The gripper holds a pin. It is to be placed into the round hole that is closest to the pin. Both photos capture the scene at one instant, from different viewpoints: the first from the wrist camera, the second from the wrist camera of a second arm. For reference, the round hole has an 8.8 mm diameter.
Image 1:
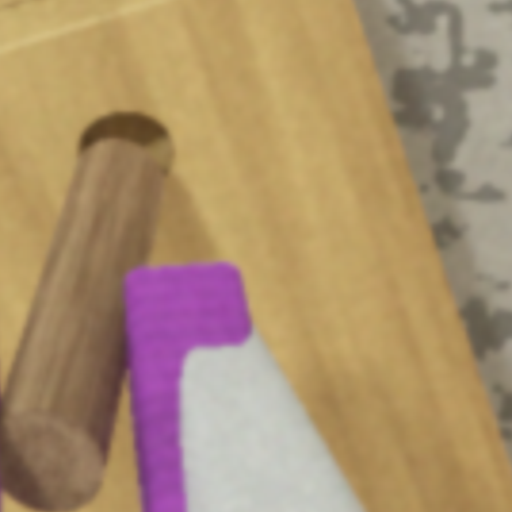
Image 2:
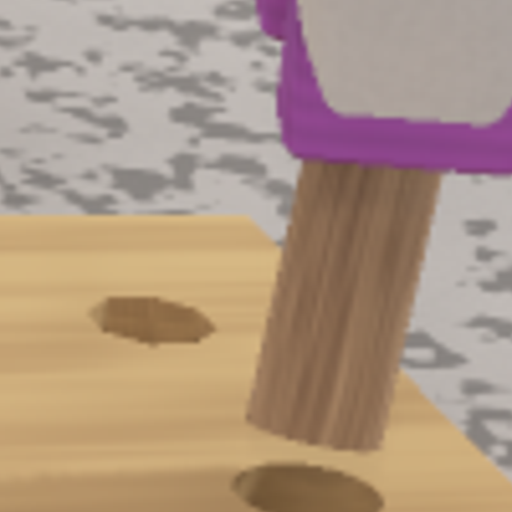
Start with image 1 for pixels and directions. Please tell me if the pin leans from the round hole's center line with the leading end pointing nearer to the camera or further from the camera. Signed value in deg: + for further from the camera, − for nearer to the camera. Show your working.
Leading end at (119, 181)
30 mm back along its center line: (50, 439)
If it were straight, that would be at (137, 479)
The difference has a component of 35.7 px nearer to the camera
At about 11.8 px/mm, that's 35.7 / 11.8 = 3.0 mm
Its back end leans asin(3.0 / 30) = 6° that way, so its leading end points further from the camera
Final answer: 6

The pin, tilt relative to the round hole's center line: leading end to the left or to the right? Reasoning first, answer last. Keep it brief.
Leading end at (119, 181)
30 mm back along its center line: (50, 439)
If it were straight, that would be at (137, 479)
The difference has a component of 83.7 px to the left
At about 14.84 px/mm, that's 83.7 / 14.84 = 5.6 mm
Its back end leans asin(5.6 / 30) = 11° that way, so its leading end points to the right
Final answer: right
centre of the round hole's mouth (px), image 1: (125, 153)
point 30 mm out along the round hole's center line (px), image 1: (144, 434)
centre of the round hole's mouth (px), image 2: (308, 493)
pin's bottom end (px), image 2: (313, 432)
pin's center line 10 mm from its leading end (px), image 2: (351, 263)
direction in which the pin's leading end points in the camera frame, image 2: [-0.20, 0.94, 0.28]
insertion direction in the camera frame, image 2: [-0.12, 0.87, 0.47]
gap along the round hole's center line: 3.5 mm
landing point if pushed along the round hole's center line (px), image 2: (305, 488)
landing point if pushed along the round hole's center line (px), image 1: (117, 154)

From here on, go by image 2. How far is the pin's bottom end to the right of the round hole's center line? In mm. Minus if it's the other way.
-0.2
